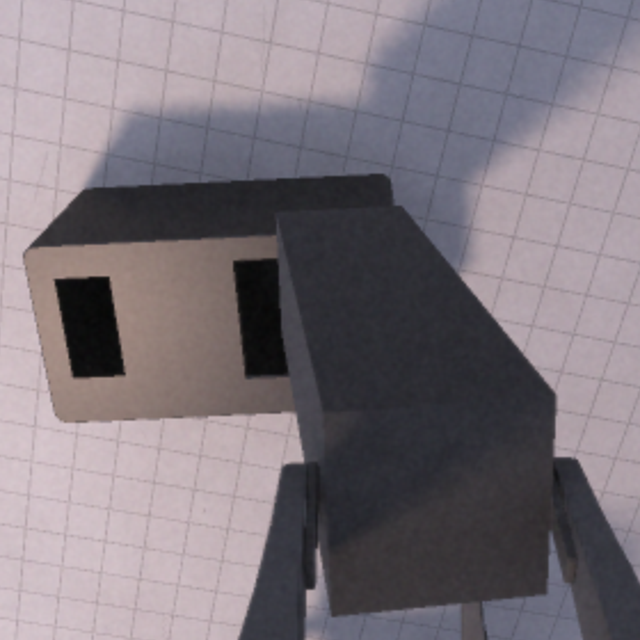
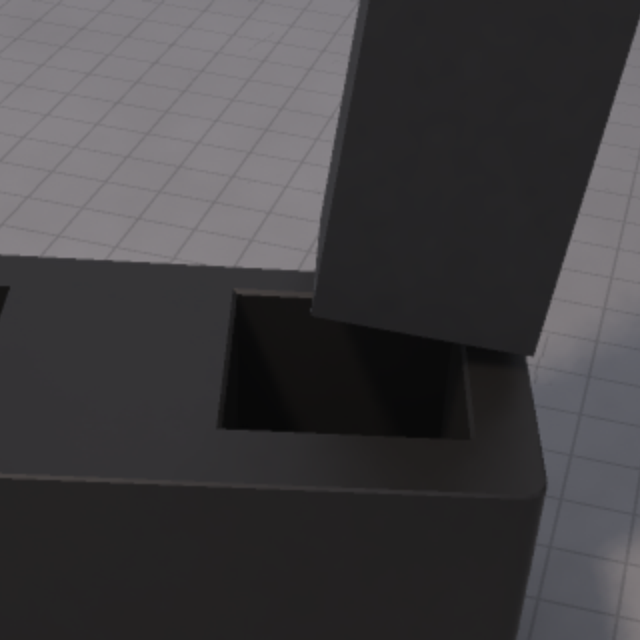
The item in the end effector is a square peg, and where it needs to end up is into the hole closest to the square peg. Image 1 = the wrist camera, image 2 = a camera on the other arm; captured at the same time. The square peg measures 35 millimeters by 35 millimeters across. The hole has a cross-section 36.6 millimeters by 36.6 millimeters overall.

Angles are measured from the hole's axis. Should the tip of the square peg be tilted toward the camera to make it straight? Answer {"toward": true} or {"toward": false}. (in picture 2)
{"toward": false}
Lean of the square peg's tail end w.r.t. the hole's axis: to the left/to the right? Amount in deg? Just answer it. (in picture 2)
7° right
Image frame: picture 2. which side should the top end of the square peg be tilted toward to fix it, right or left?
left
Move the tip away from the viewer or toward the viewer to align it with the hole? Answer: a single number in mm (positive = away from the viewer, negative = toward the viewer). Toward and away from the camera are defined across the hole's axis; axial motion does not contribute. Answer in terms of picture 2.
-17
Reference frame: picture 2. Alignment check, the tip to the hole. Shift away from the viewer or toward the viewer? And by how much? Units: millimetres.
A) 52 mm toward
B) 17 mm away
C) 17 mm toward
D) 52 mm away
C
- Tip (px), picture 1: (341, 269)
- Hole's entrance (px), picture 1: (303, 318)
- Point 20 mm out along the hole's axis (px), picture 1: (300, 347)
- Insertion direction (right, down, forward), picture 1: [-0.01, -0.40, 0.92]
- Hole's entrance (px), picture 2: (347, 359)
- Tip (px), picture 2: (421, 283)
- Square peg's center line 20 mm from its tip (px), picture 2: (449, 167)
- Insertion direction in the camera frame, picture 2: [-0.08, 0.72, 0.69]
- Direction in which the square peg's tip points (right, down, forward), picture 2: [-0.21, 0.75, 0.62]
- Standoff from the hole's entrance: 5 mm
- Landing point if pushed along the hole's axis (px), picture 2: (419, 307)
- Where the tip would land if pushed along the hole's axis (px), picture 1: (341, 264)
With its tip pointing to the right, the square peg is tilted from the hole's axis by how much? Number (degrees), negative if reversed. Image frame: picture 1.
-7
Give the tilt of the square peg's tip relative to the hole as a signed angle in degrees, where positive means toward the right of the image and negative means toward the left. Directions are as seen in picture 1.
-7°
